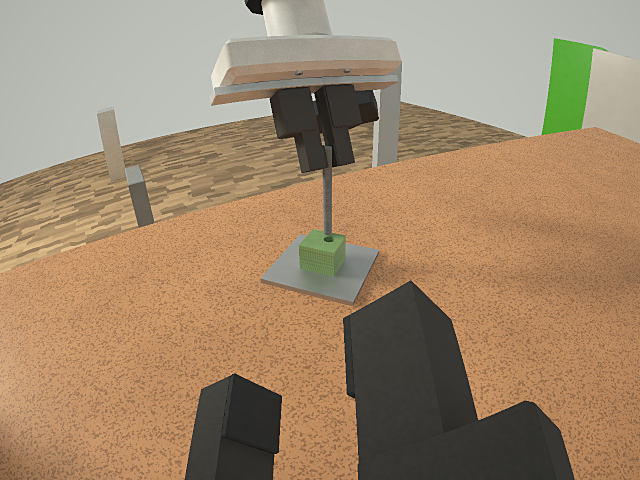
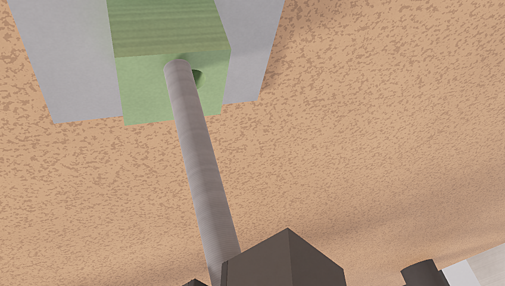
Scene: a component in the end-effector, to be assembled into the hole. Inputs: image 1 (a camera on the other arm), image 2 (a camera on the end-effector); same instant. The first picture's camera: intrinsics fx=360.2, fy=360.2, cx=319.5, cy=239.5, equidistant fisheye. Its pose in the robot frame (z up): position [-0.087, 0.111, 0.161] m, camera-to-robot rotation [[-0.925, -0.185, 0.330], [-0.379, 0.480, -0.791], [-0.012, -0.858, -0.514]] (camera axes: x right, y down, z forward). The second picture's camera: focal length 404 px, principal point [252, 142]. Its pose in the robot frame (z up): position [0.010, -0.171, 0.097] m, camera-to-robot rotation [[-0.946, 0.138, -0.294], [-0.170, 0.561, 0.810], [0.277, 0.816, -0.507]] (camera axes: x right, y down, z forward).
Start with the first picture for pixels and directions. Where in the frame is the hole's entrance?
[329, 239]
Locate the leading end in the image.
[327, 232]
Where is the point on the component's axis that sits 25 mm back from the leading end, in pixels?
[327, 201]
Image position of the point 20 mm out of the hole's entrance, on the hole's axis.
[329, 214]
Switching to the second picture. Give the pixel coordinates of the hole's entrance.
[189, 80]
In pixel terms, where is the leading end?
[177, 68]
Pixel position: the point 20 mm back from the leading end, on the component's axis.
[194, 138]
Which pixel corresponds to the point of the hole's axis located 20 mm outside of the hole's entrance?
[207, 146]
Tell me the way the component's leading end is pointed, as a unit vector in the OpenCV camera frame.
[-0.27, -0.82, 0.50]
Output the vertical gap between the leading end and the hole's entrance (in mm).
1.4
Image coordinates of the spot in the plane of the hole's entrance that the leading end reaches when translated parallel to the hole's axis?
[176, 64]
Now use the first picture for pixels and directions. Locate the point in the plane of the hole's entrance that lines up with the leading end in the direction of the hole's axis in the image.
[327, 234]
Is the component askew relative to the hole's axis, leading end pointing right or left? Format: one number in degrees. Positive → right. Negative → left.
0
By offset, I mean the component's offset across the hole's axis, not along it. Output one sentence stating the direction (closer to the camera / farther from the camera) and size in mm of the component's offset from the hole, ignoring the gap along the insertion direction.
The component is 6.9 mm farther from the camera.
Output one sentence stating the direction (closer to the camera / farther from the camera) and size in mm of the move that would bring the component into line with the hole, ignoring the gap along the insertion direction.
Move it 6.9 mm closer to the camera.
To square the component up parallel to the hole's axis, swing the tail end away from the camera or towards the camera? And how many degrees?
0°
